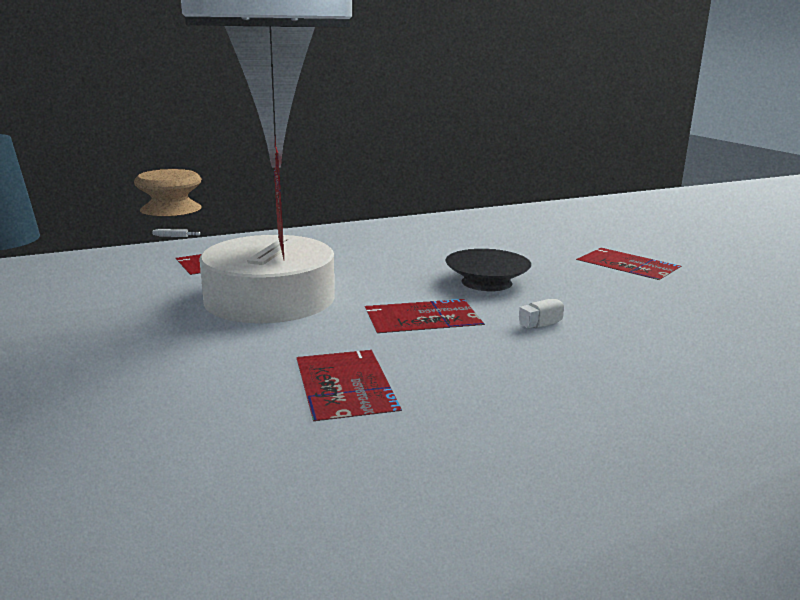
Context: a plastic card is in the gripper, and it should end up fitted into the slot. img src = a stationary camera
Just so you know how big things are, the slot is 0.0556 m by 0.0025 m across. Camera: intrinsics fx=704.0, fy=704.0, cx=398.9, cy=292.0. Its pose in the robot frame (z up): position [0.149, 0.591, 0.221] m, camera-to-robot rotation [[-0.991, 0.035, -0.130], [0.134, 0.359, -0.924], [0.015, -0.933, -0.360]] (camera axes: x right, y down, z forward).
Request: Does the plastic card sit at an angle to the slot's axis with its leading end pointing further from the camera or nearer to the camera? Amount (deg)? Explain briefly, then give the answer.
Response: If it were straight, the plastic card would be seen about 73° from end-on
It's seen about 69° from end-on
Its rear end leans 73 - 69 = 4° nearer to the camera, so its leading end points further from the camera
Answer: further, 4°
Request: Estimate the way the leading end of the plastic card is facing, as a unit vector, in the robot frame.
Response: [-0.01, -0.05, -1.00]
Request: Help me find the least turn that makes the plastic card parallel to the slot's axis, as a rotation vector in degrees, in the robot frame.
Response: [3, -1, 0]
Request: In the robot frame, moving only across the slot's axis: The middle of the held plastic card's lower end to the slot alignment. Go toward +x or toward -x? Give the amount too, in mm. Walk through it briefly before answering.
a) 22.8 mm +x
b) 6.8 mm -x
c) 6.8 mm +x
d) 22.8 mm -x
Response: Move to the right ≈ -6.5 mm, along [-1.00, -0.04, 0.00]
Move further from the camera ≈ 6.8 mm, along [0.04, -1.00, 0.00]
x: -6.5 × -1.0 + 6.8 × 0.04 = 6.8 mm
Answer: c
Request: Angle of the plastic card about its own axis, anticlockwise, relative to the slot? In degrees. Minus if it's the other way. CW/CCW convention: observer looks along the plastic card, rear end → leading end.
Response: +29
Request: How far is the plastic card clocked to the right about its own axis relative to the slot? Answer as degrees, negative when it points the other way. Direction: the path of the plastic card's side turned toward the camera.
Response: +29
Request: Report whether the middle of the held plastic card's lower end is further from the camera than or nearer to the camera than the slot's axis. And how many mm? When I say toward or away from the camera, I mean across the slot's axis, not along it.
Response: Unclear from this view: somewhere between 15.0 mm nearer and 3.0 mm nearer. A closer look or another angle would help.
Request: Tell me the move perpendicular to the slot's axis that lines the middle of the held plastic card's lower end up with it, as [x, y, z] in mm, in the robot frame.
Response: [6.7, -6.6, 0.0]
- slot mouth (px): [273, 248]
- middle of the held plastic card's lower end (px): [281, 248]
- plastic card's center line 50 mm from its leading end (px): [277, 189]
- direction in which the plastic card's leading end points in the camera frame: [-0.01, 0.91, 0.41]
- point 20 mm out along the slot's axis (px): [272, 225]
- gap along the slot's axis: 1.6 mm
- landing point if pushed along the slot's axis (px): [281, 250]
